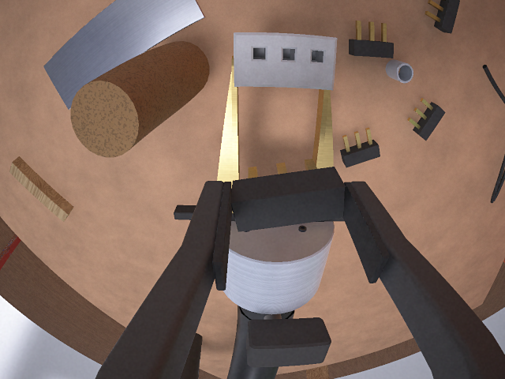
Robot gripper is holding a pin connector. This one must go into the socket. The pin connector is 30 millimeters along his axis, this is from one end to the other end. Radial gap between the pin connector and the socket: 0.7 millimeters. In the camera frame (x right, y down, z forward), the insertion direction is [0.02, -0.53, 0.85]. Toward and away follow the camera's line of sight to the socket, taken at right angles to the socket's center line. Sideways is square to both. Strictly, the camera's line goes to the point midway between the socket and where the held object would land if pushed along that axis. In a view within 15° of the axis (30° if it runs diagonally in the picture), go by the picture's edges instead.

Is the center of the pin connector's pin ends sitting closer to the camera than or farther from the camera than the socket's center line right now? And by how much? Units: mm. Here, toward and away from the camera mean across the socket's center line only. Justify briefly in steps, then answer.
Leading end at (281, 166), socket at (289, 54)
Gap along the axis ≈ 11.8 mm
Pushed straight in, it lands at (278, 155)
Its miss has a component of 90.8 px farther from the camera
Scale that way ≈ 2.23 px/mm
Offset = 90.8 / 2.23 = 40.7 mm
Answer: 40.7 mm farther
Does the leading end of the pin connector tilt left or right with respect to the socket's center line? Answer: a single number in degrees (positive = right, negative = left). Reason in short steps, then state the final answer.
Leading end at (281, 166)
30 mm back along its center line: (290, 210)
If it were straight, that would be at (288, 209)
The difference has a component of 1.1 px right
At about 3.05 px/mm, that's 1.1 / 3.05 = 0.4 mm
Its rear end leans asin(0.4 / 30) = 1° that way, so its leading end points left
Answer: -1
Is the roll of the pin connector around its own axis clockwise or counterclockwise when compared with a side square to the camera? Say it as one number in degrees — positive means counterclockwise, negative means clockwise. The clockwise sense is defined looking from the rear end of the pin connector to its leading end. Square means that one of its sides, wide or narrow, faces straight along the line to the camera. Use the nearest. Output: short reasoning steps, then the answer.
Across its leading end, its midline runs from (248, 171) to (312, 162)
Square to the camera, that would run from (249, 173) to (312, 159)
So it's rolled about 5° clockwise
Answer: -5
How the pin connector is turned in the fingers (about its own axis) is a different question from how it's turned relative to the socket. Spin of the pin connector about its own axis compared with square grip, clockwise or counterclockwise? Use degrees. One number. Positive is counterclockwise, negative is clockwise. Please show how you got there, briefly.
Across its leading end, its midline runs from (248, 171) to (312, 162)
Square in the fingers, that would run from (248, 166) to (312, 167)
So it's rolled about 9° counterclockwise
Answer: +9
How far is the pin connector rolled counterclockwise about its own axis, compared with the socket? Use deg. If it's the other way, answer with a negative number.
+9
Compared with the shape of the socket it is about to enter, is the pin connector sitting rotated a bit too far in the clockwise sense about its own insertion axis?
No
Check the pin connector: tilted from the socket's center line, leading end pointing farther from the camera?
No
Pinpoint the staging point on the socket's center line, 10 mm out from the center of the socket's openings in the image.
(292, 55)
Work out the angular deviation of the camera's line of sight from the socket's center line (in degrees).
7
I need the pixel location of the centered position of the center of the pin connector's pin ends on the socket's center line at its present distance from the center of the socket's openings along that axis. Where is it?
(292, 55)
